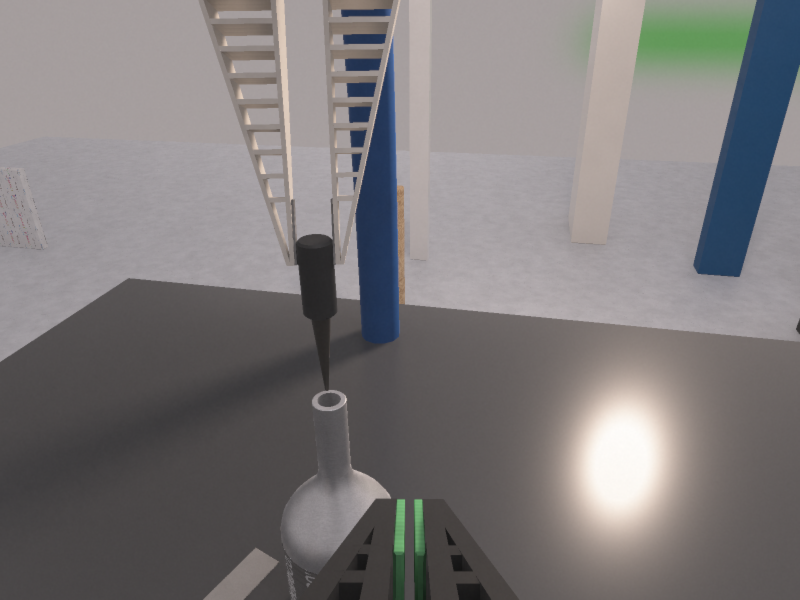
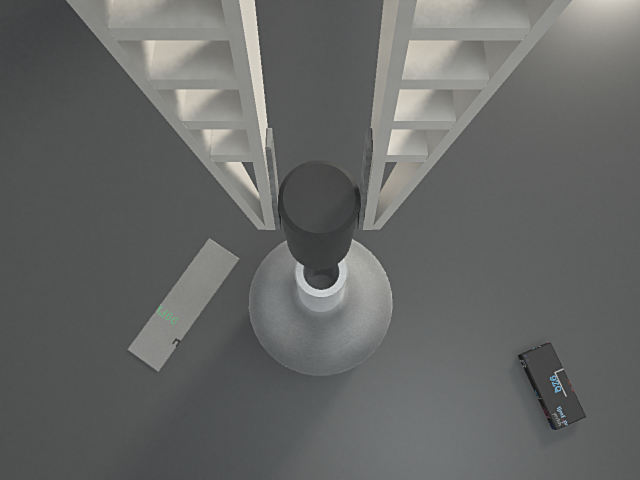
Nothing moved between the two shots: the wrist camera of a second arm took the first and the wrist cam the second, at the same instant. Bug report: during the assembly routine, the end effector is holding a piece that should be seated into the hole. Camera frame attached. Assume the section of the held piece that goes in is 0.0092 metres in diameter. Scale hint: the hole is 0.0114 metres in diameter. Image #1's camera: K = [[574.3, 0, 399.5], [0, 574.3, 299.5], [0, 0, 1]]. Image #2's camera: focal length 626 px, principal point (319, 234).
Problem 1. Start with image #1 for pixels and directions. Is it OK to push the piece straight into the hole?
Yes. It's lined up and straight, so guide it straight in.
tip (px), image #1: (327, 389)
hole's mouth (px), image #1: (329, 399)
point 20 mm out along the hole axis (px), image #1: (326, 365)
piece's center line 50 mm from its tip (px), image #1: (319, 296)
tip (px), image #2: (319, 267)
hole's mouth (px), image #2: (321, 271)
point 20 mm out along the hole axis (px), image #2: (321, 260)
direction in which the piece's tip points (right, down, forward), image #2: [0.00, 0.22, 0.98]
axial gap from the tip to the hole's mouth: 5.7 mm
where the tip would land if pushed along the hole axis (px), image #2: (319, 271)
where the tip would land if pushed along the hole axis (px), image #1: (327, 399)
